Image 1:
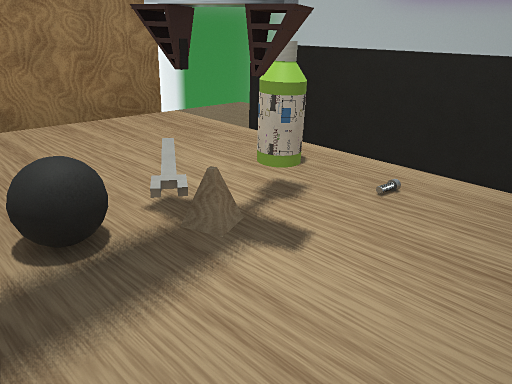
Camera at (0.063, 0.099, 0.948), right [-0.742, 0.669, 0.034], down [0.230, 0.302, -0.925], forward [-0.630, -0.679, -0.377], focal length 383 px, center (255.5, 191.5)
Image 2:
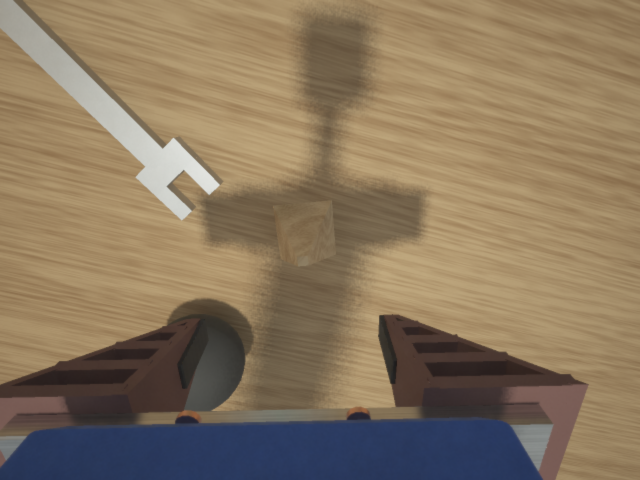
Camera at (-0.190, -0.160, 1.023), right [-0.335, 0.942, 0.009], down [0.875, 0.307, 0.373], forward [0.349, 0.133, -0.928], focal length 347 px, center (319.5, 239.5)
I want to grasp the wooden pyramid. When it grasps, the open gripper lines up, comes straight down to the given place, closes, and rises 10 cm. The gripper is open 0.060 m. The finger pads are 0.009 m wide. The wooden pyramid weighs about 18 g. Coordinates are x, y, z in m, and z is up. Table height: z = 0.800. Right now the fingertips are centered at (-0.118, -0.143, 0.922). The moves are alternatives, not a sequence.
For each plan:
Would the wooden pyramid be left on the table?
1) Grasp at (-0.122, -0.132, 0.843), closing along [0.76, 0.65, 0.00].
Yes.
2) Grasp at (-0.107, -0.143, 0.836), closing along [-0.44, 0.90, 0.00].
No.
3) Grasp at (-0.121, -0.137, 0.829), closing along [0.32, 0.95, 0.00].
Yes.
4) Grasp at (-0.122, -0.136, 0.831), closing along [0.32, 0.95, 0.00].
Yes.
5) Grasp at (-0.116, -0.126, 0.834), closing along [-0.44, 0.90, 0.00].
No.
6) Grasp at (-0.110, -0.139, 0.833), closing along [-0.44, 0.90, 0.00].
No.
